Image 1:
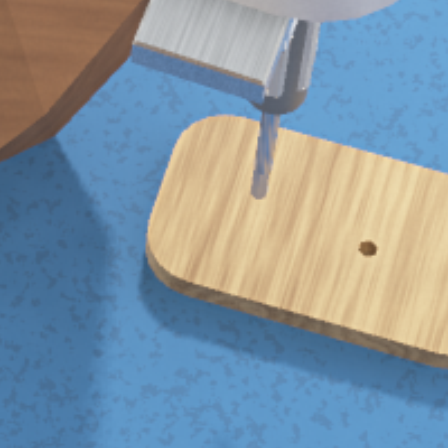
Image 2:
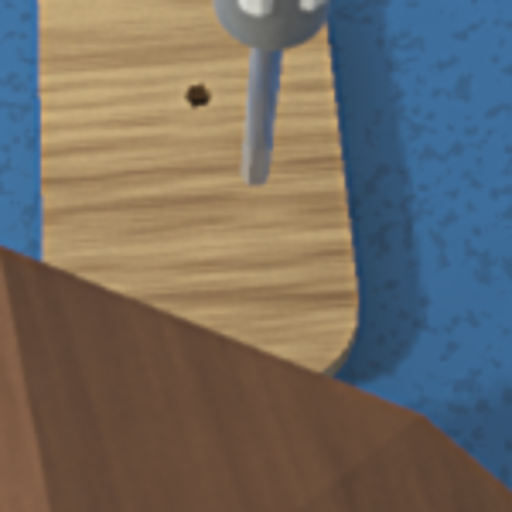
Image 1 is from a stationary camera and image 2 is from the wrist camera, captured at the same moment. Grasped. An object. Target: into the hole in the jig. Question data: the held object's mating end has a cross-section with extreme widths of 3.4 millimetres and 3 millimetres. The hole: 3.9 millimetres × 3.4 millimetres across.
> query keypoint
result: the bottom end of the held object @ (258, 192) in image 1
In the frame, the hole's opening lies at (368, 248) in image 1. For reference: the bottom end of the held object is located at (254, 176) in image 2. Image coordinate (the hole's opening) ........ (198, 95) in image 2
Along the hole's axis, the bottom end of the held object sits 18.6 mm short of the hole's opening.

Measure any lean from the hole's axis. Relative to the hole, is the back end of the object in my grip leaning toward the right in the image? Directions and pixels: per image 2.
Yes
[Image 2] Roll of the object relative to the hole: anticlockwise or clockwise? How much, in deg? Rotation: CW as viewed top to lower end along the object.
Unclear from this view: probably between 11 degrees clockwise and 21 degrees anticlockwise. I'd look again from closer, or from another side.
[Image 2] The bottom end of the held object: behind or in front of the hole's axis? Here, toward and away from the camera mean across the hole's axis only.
in front
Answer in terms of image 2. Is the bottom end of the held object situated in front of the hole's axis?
yes
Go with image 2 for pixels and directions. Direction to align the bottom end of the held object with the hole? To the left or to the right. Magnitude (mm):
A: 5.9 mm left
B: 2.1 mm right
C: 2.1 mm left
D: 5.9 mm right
A
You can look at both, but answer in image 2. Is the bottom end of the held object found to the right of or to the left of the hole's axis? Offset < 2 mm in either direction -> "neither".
right
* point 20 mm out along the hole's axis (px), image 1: (381, 191)
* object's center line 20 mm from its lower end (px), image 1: (267, 139)
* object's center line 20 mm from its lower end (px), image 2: (262, 94)
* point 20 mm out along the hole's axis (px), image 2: (188, 19)
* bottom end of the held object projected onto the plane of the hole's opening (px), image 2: (260, 239)
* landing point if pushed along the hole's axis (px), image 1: (249, 245)
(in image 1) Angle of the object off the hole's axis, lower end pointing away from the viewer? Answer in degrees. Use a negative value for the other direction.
5
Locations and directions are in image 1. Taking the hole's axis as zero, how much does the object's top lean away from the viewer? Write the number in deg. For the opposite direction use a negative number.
-5
